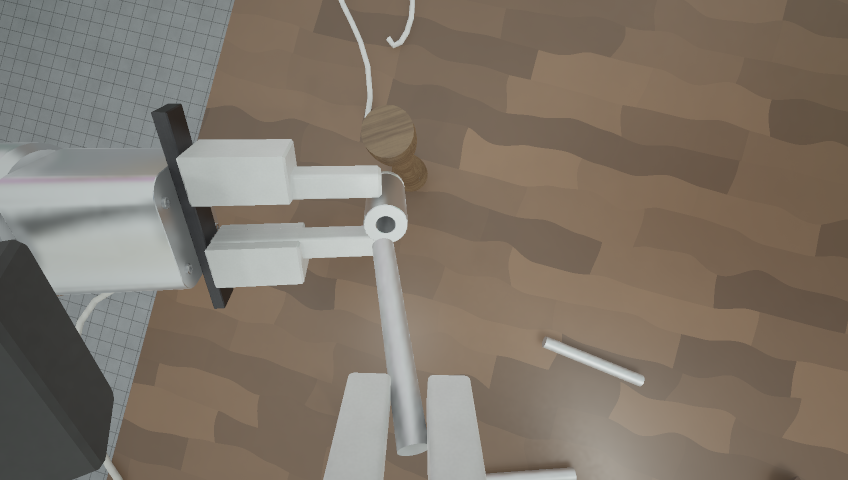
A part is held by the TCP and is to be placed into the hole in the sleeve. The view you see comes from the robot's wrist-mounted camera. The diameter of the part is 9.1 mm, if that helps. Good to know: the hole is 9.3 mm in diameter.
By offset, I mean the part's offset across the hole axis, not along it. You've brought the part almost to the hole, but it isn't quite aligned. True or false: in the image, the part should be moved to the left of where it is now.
False

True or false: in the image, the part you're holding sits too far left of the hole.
True

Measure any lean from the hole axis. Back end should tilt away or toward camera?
toward

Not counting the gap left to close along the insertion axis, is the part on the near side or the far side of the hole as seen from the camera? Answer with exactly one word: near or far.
near

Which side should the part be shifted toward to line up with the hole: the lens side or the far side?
the far side

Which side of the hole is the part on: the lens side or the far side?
the lens side

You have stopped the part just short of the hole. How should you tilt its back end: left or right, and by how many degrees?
Left, 7°

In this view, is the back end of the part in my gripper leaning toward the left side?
No

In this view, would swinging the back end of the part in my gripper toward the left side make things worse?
No
